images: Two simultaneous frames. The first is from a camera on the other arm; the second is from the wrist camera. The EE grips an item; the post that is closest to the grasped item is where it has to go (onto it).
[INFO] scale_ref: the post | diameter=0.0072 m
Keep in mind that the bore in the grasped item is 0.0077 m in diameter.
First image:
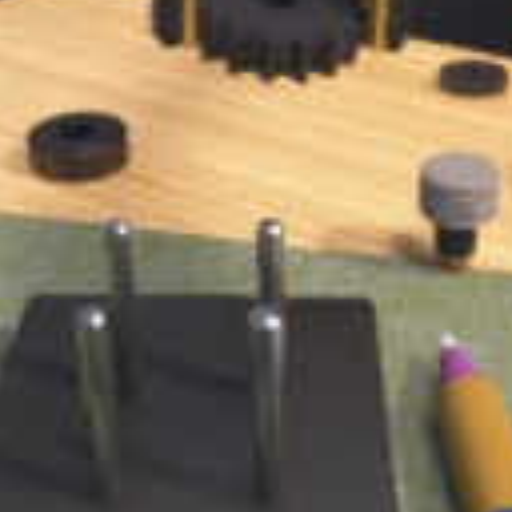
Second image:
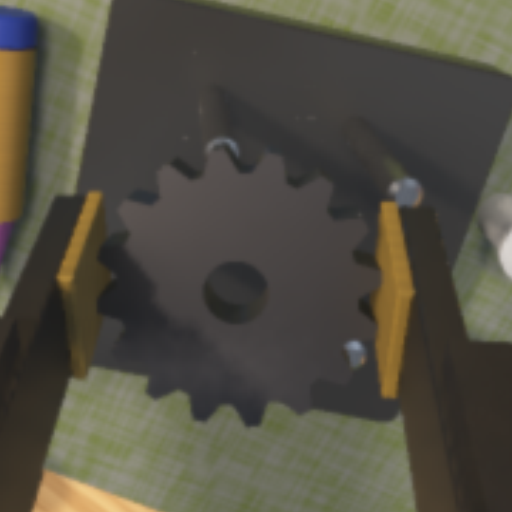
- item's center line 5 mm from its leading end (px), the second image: (236, 286)
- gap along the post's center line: 65 mm
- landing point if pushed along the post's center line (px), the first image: (275, 324)
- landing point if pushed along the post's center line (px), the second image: (216, 136)

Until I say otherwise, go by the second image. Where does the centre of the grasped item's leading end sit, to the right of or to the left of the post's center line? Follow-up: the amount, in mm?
0 mm

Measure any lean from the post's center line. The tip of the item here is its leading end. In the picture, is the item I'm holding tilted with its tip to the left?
No

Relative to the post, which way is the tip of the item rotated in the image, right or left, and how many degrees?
Right, 5 degrees
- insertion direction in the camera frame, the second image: [0.00, -0.36, 0.93]
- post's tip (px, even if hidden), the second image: (221, 157)
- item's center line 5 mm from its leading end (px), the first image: (274, 13)

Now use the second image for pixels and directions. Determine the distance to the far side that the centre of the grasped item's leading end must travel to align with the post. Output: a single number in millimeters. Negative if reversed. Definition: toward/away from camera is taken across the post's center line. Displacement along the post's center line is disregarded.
4

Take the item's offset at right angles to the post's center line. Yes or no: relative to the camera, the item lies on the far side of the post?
No
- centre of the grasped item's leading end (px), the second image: (238, 275)
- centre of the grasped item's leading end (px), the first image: (271, 37)

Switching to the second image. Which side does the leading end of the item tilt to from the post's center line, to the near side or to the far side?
far side
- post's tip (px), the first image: (266, 313)
